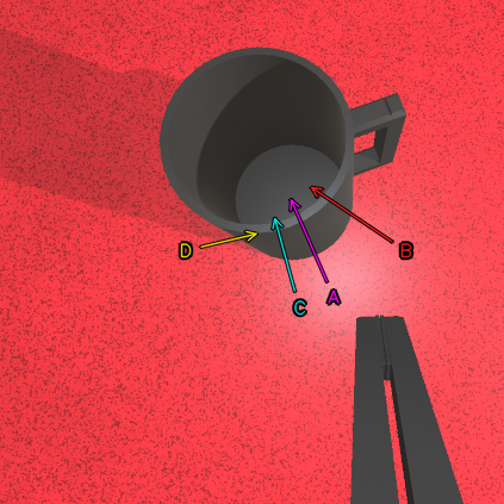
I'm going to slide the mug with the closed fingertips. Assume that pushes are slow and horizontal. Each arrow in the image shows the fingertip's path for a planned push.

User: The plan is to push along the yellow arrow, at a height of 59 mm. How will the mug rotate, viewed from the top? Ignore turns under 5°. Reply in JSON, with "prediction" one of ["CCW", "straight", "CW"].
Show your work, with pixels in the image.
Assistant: The push goes from [200, 246] to [256, 233].
In the image, it goes mostly right.
The center of mass is at [291, 177]. Projected to the push's height, it's at [283, 161].
The push's line passes below the center of mass.
Pushing right, below the center of mass, turns it counterclockwise.
Answer: {"prediction": "CCW"}
